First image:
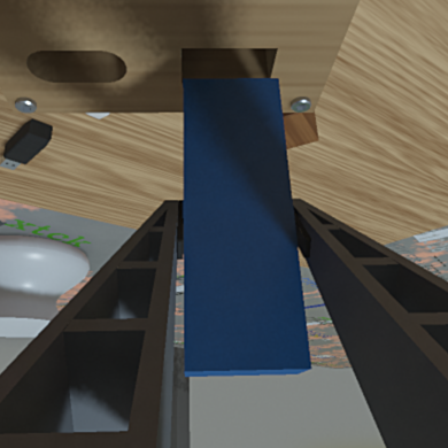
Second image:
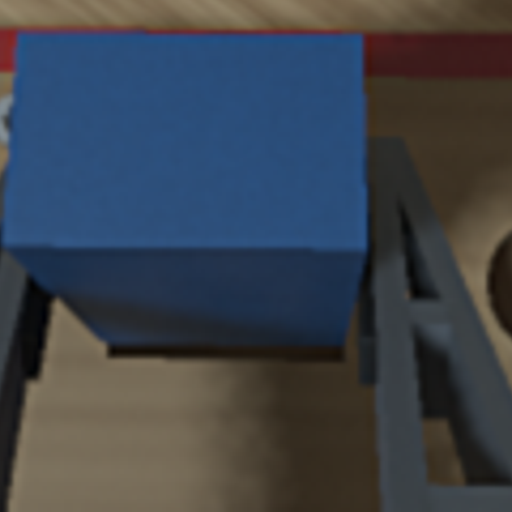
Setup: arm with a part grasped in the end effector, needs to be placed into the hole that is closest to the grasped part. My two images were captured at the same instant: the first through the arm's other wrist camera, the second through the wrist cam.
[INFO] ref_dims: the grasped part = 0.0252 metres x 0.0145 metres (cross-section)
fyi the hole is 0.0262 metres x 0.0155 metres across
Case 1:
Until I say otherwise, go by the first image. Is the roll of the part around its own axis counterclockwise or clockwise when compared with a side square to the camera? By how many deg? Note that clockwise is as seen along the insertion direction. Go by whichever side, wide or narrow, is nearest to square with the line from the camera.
6° clockwise
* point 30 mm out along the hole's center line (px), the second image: (216, 244)
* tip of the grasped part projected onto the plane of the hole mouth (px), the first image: (227, 67)

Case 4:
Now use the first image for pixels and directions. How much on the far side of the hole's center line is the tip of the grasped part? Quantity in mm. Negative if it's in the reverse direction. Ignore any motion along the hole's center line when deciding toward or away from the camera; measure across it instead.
0
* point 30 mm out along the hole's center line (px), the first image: (232, 159)
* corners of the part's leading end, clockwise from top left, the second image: (109, 195), (341, 197), (344, 345), (102, 343)
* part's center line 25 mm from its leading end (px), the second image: (214, 234)
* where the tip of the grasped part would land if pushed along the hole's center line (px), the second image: (227, 280)
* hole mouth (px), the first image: (227, 67)
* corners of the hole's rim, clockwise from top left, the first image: (180, 48), (277, 48), (269, 84), (181, 84)
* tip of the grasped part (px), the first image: (229, 95)
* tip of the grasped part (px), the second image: (224, 269)
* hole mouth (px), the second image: (227, 282)
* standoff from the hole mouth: 10 mm
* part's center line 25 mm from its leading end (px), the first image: (233, 175)

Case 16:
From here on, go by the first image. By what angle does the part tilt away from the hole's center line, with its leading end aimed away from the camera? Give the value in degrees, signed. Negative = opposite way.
0

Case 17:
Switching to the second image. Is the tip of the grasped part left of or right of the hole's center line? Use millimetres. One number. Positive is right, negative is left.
0
